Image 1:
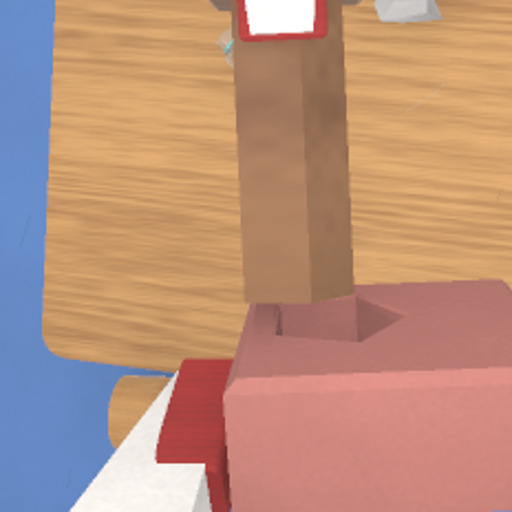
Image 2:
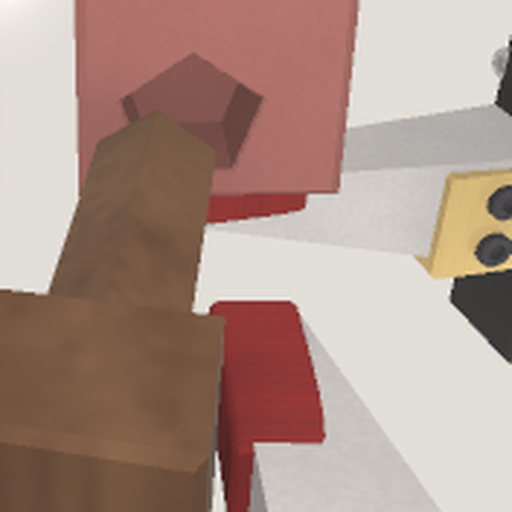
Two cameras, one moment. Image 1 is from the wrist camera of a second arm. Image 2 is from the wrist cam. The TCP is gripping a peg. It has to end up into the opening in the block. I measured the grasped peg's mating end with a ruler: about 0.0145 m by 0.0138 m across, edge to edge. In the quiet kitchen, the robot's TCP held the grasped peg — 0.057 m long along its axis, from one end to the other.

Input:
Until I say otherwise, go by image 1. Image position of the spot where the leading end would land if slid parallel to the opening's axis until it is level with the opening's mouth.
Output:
[296, 307]
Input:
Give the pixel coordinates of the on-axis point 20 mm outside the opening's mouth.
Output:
[327, 160]
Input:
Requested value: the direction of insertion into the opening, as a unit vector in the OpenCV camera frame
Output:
[0.04, 0.98, 0.21]
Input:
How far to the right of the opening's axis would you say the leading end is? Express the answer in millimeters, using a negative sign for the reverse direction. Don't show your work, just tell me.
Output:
-4.9
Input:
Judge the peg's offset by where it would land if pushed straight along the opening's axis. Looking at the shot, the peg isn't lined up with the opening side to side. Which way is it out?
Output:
Left
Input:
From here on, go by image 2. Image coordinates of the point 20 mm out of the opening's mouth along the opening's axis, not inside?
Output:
[207, 214]
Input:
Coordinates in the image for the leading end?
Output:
[156, 162]
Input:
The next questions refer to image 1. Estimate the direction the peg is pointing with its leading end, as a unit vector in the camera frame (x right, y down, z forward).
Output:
[0.04, 1.00, 0.03]
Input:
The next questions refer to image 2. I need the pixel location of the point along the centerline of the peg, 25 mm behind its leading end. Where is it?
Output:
[126, 288]
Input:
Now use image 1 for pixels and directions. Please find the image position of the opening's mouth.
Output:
[335, 316]
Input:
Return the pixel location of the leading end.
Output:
[295, 296]
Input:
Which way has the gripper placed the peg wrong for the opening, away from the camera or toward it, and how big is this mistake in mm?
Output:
Away from the camera, 4.5 mm.
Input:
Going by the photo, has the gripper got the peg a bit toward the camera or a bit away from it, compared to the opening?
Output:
A bit away from the camera, 4.5 mm.
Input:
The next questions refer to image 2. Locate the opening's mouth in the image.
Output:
[191, 120]
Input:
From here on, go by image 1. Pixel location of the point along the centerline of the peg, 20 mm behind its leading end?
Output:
[289, 143]
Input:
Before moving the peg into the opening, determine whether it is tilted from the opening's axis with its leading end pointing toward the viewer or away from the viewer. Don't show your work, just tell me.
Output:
toward
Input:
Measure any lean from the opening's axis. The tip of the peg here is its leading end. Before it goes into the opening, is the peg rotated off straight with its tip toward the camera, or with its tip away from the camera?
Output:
It's rotated with its tip toward the camera.
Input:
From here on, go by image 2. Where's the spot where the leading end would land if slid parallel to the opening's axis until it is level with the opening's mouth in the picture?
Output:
[155, 156]
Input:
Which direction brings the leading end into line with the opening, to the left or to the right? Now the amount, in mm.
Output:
4.9 mm right
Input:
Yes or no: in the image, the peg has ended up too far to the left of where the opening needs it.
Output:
Yes
